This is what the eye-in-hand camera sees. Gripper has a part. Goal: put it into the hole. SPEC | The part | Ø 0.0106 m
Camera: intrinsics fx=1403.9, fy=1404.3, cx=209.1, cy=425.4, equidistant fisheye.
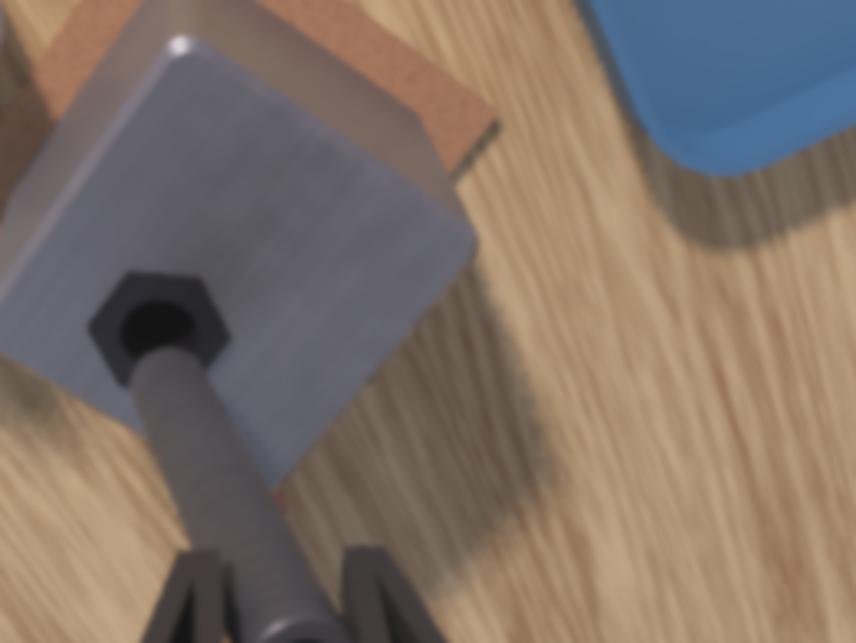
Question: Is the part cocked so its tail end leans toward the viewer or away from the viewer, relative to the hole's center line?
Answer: Toward
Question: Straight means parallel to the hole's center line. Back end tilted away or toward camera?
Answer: toward
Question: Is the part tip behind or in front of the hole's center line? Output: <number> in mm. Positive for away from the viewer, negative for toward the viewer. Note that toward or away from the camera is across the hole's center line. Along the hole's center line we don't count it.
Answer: 3
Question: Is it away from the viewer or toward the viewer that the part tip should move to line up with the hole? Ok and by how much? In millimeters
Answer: Toward, 3 mm
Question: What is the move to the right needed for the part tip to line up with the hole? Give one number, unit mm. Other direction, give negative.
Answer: -1
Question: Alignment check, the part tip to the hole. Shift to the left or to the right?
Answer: Left
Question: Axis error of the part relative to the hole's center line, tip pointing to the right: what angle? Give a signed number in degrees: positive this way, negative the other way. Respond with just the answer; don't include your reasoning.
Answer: -10
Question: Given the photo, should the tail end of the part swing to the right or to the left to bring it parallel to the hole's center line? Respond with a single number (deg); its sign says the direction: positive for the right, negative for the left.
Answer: -10
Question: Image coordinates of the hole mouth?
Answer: [158, 334]
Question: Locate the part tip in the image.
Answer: [168, 384]
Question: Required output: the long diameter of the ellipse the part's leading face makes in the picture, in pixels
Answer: 77 px
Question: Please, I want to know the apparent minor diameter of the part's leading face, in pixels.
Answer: 71 px
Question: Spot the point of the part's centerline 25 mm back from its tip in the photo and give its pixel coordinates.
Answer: [202, 458]
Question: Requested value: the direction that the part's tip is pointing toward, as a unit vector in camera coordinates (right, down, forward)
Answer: [-0.19, -0.38, 0.90]
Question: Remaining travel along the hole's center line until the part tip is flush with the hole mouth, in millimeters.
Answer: 9 mm
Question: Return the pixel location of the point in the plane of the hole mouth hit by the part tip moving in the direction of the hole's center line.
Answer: [168, 354]
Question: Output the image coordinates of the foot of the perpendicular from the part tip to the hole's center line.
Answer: [158, 364]
